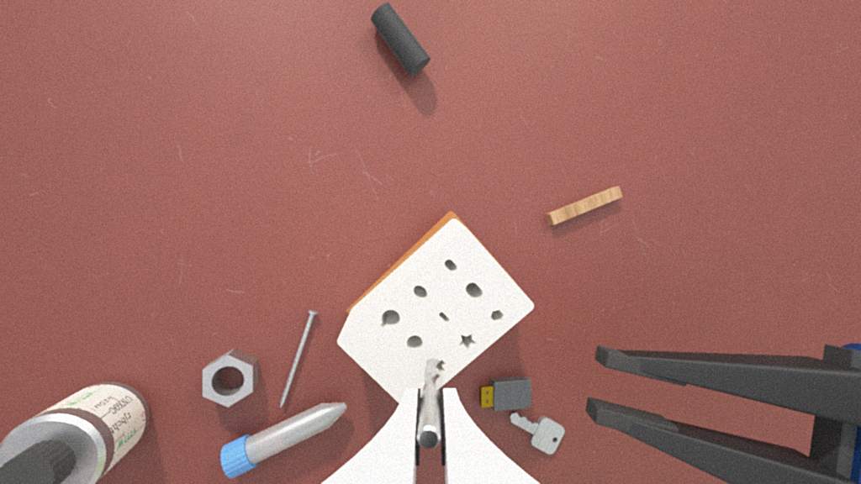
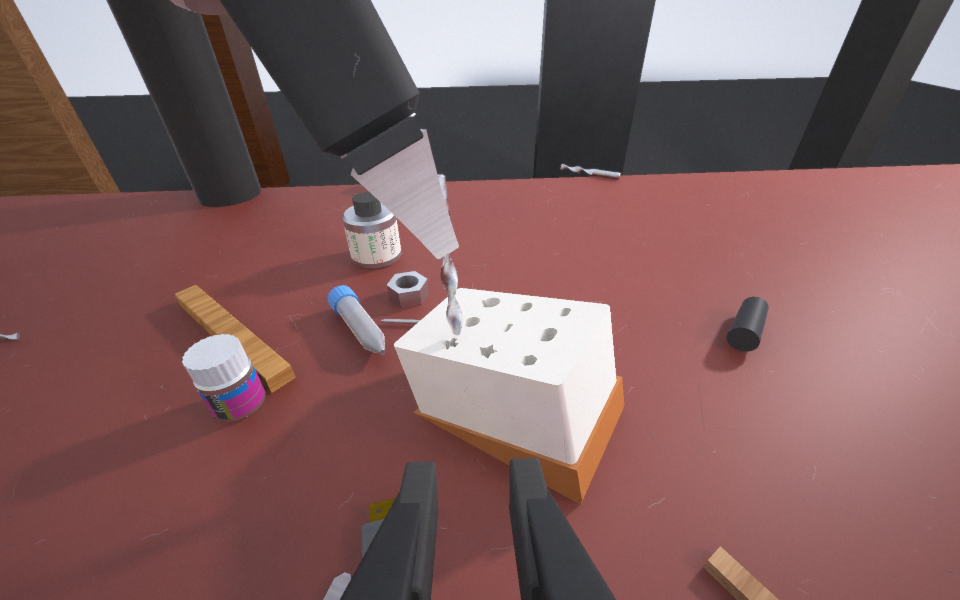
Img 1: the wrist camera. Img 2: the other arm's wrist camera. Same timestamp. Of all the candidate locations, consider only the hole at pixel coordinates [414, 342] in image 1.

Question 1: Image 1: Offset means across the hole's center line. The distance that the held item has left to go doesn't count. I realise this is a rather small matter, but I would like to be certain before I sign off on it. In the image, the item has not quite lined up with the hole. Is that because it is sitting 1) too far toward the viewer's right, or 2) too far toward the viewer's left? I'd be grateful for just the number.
1
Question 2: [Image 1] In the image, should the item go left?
Yes
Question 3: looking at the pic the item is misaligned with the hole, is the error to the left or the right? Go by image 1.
to the right
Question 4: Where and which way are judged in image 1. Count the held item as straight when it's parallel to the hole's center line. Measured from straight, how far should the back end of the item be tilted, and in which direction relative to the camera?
9°, away from the camera
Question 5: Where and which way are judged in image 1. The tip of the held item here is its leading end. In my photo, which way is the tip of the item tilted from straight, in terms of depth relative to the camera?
Away from the camera
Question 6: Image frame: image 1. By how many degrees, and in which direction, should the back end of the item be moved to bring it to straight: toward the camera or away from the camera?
9°, away from the camera
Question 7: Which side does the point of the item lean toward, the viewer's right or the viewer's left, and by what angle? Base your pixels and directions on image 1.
The viewer's right, 4°
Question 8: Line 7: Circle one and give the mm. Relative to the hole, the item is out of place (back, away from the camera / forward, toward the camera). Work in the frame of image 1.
Back, away from the camera, 10 mm
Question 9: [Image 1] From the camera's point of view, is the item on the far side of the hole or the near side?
The far side
